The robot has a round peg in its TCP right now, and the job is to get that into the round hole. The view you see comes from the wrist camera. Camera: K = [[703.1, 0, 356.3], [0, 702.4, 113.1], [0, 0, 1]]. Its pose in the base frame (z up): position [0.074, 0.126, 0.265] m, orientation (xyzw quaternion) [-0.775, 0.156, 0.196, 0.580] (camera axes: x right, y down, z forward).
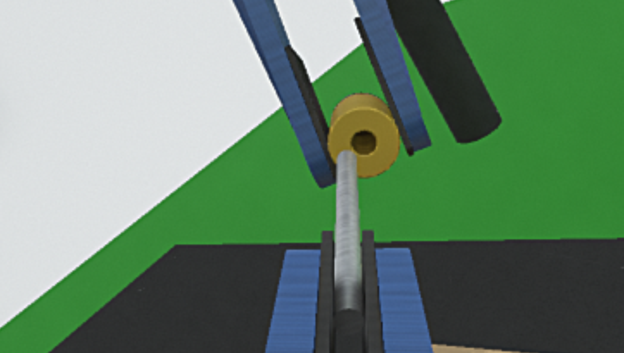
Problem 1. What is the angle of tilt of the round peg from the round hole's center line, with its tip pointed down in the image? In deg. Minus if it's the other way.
-8
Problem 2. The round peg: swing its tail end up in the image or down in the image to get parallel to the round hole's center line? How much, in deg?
up, 8°
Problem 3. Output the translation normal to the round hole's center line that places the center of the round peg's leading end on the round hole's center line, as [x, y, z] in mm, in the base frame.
[4.1, 0.1, -1.0]
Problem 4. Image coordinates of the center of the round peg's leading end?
[346, 159]
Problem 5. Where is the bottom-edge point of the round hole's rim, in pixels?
[364, 155]
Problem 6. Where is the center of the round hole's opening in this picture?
[364, 143]
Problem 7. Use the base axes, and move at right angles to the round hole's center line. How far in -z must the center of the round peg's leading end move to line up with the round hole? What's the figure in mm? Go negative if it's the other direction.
1.0
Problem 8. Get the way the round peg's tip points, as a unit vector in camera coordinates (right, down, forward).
[-0.02, -0.30, 0.95]
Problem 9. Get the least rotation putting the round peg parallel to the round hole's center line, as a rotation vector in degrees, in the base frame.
[-8, 0, 4]
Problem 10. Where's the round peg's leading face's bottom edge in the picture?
[346, 168]
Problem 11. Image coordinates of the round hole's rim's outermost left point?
[351, 143]
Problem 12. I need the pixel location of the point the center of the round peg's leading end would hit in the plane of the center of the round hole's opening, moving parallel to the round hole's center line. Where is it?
[346, 148]
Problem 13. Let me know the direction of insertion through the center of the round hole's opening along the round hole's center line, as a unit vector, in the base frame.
[-0.06, 0.99, -0.11]
